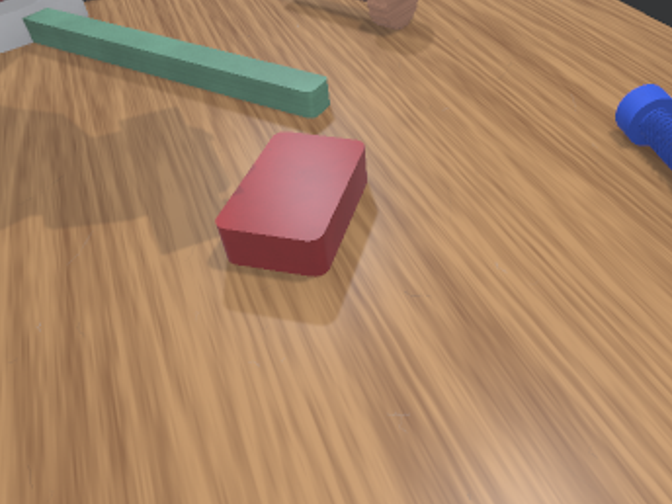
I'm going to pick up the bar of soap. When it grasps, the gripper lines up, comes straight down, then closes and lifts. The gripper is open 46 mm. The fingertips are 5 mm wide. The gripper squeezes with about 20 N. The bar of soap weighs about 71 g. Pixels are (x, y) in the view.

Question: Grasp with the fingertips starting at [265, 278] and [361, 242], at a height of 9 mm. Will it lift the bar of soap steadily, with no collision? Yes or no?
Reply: No
